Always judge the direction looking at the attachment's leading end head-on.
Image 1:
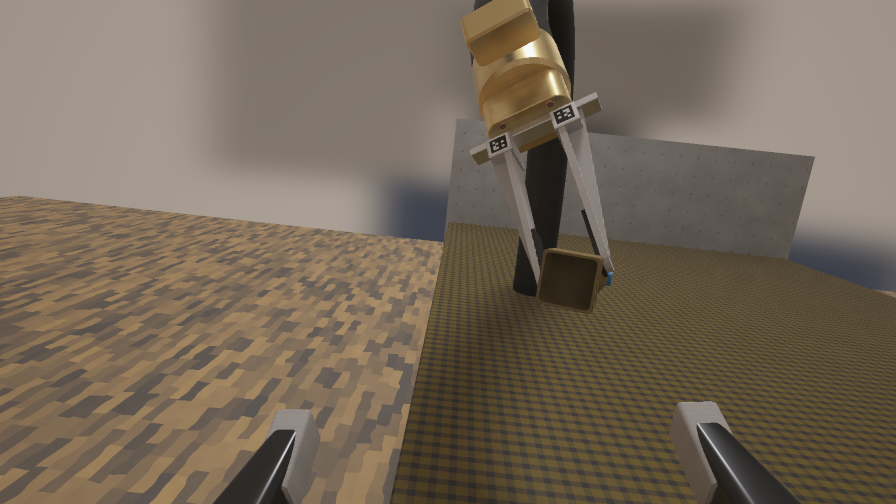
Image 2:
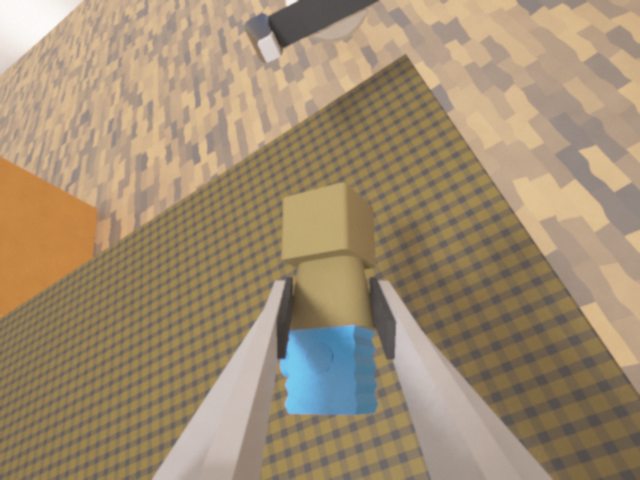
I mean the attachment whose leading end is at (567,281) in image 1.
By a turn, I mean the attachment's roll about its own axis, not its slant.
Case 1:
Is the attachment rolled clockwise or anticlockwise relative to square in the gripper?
clockwise
